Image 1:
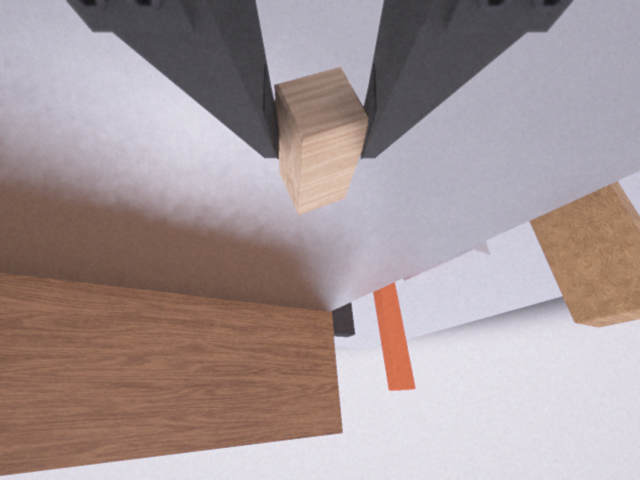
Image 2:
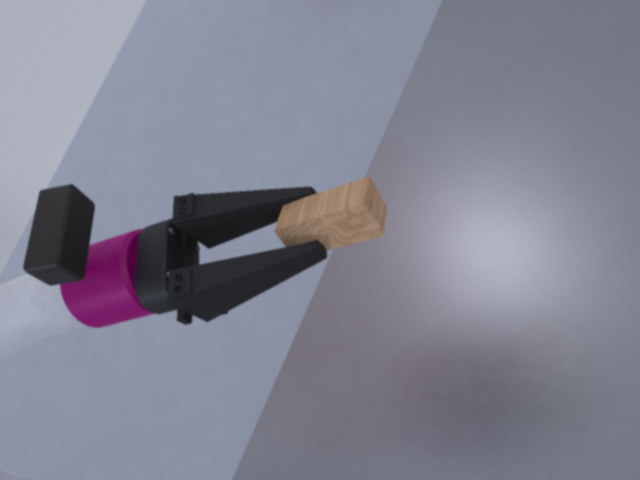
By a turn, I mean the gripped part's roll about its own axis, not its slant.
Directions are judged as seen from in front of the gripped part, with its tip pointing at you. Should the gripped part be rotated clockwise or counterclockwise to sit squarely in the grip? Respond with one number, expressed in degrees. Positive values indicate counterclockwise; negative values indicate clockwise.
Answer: +23.4
